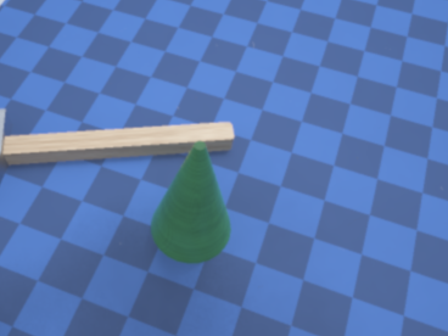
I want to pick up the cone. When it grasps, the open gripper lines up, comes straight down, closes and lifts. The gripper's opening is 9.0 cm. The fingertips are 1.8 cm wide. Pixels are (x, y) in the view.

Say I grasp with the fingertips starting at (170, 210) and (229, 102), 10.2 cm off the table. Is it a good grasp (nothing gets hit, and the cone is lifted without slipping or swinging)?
Yes.
